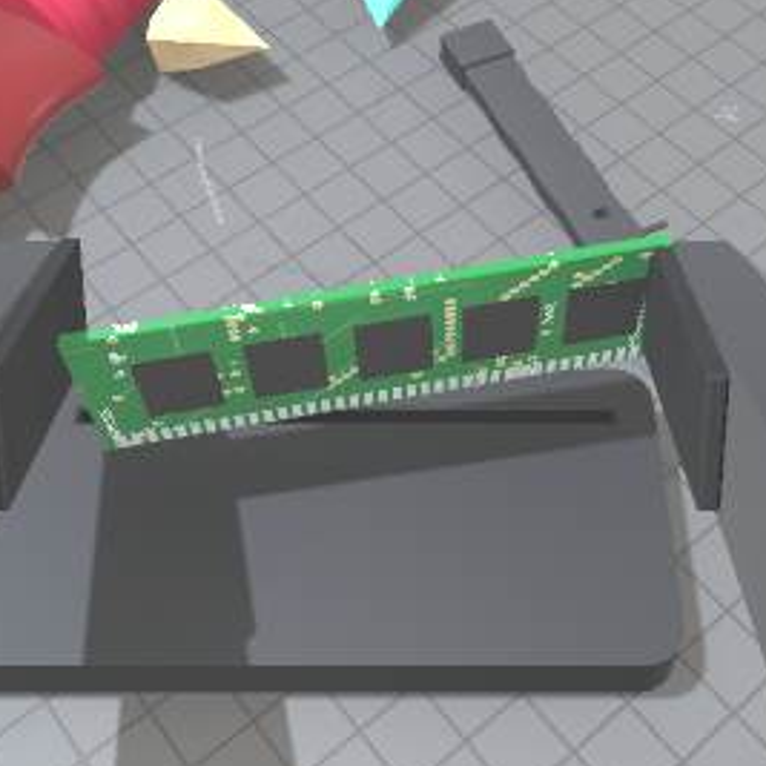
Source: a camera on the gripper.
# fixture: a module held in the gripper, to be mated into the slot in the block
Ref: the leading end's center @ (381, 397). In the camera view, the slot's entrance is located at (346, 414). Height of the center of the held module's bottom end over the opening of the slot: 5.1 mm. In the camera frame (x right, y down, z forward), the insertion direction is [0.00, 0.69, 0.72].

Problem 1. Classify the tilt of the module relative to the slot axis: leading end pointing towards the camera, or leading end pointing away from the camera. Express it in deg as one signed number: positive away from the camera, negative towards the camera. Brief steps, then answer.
If it were straight, the module would be seen about 32° from end-on
It's seen about 25° from end-on
Its top leans 32 - 25 = 7° towards the camera, so its leading end points away from the camera
Answer: 7

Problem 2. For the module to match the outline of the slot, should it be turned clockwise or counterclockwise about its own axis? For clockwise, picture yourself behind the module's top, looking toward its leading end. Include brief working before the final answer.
Across its leading end, its midline runs from (120, 443) to (633, 353)
Matched to the slot, that would run from (122, 399) to (641, 395)
So it's rolled about 10° counterclockwise
Answer: clockwise

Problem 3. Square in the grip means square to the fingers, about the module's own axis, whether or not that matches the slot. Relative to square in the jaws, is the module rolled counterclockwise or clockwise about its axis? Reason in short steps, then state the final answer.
Across its leading end, its midline runs from (120, 443) to (633, 353)
Square in the fingers, that would run from (122, 399) to (641, 395)
So it's rolled about 10° counterclockwise
Answer: counterclockwise

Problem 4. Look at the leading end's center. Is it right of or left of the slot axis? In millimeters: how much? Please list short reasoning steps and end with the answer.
Leading end at (381, 397), slot at (346, 414)
Gap along the axis ≈ 5.1 mm
Pushed straight in, it lands at (381, 417)
Its miss has a component of 35.4 px right
Scale that way ≈ 6.99 px/mm
Offset = 35.4 / 6.99 = 5.1 mm
Answer: right, 5.1 mm

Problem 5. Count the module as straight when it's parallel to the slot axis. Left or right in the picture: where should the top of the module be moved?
Right

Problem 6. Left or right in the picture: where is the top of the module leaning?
Left

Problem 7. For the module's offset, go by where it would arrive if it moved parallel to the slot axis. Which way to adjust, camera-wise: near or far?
Far.

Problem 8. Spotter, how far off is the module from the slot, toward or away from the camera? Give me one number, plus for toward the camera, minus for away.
+0.8 mm
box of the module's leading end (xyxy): [120, 348, 634, 448]
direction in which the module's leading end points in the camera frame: [0.02, 0.59, 0.80]
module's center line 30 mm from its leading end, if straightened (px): (376, 265)
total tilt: 8 deg
